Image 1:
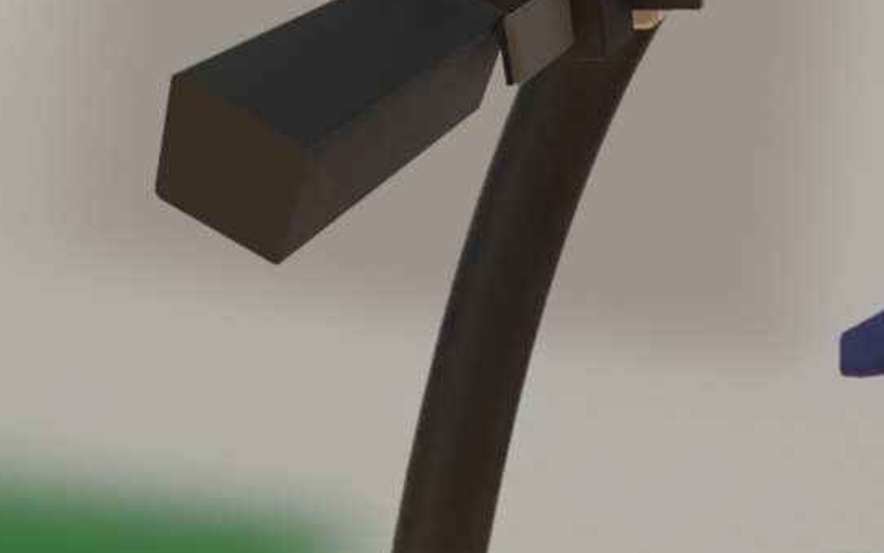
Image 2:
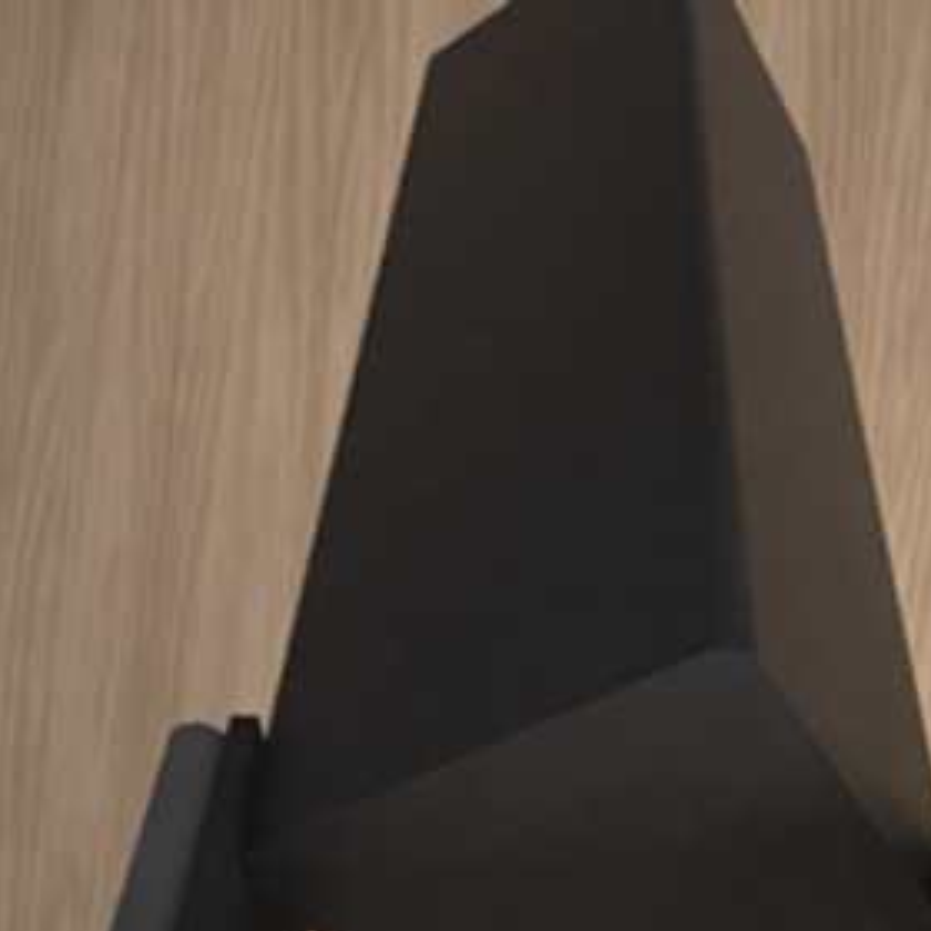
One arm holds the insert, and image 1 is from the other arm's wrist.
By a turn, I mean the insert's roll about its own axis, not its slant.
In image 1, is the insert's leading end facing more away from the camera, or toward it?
Toward

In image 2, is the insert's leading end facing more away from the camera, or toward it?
Away

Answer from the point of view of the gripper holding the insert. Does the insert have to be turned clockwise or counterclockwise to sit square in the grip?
Clockwise
